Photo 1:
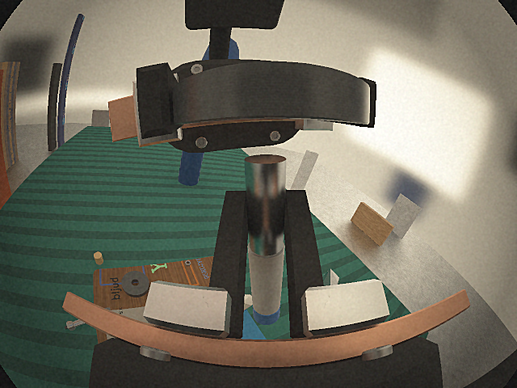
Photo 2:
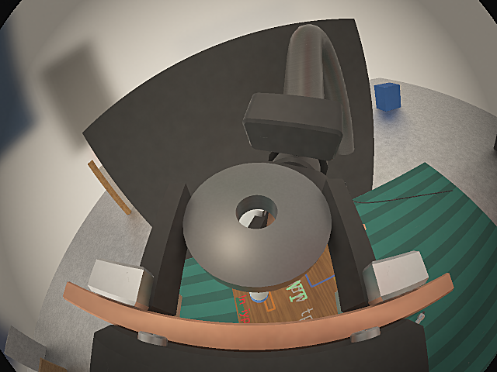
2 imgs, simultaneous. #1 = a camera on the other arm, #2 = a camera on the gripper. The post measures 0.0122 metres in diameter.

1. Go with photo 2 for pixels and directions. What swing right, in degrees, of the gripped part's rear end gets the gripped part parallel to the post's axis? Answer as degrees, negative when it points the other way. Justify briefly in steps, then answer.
Leading end at (257, 224)
10 mm back along its center line: (256, 206)
If it were straight, that would be at (256, 206)
The difference has a component of 0.3 px left
At about 3.34 px/mm, that's 0.3 / 3.34 = 0.1 mm
Its rear end leans asin(0.1 / 10) = 1° that way, so its leading end points right
So: 1
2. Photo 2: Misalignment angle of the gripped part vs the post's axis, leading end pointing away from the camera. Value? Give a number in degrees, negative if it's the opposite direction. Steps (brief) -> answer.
If it were straight, the gripped part would be seen about 33° from end-on
It's seen about 32° from end-on
Its rear end leans 33 - 32 = 1° toward the camera, so its leading end points away from the camera
So: 1
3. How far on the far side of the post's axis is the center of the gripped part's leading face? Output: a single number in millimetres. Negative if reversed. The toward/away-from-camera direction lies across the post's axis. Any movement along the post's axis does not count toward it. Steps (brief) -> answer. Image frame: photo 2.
Photo 2: leading end at (257, 224), post at (257, 253)
Photo 1: leading end at (271, 118), post at (265, 158)
Let g be the gap along the axis, d the offset away from photo 2's camera, and s the offset to the right in photo 2
s ≈ 0.2 mm
In photo 2 it looks 9.8 mm out along the axis: 0.41 g + 0.91 d = 9.8
In photo 1 it looks 10.2 mm out along the axis: 0.97 g - 0.21 d - 0.08 s = 10.2
Solving: g = 11.7 mm, d = 5.5 mm
So: 5.5
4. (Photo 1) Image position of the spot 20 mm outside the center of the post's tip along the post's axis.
(263, 89)
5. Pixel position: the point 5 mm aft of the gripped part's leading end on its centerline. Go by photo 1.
(271, 99)
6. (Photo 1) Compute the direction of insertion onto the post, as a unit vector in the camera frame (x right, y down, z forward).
[0.02, 0.91, 0.41]
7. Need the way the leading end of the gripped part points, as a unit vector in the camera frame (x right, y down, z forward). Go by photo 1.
[0.02, 0.92, 0.39]
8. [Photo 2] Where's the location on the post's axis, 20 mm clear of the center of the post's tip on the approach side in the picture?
(256, 224)
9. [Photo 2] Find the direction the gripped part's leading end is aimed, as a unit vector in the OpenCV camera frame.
[0.06, 0.68, 0.73]
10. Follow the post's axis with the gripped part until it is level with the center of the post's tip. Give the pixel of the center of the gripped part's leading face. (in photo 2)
(257, 240)
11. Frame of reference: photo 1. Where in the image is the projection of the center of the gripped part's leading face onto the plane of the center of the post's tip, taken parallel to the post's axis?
(271, 162)
